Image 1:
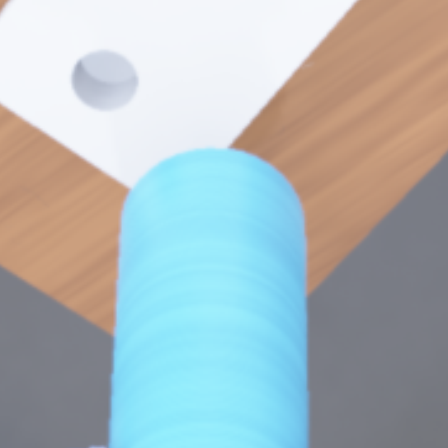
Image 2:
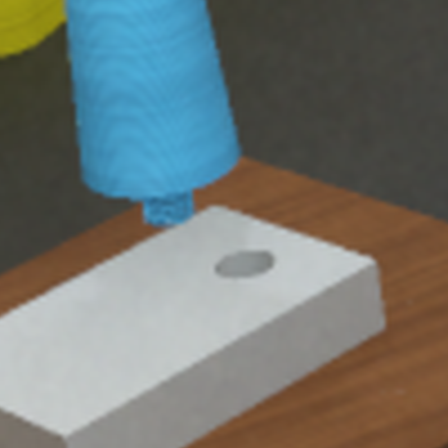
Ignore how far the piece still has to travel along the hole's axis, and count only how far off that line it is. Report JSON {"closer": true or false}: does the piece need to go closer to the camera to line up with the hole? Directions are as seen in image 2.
{"closer": true}
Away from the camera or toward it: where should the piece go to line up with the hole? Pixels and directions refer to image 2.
Toward it
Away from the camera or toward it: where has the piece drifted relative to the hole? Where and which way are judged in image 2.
Away from it
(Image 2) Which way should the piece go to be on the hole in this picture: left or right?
right
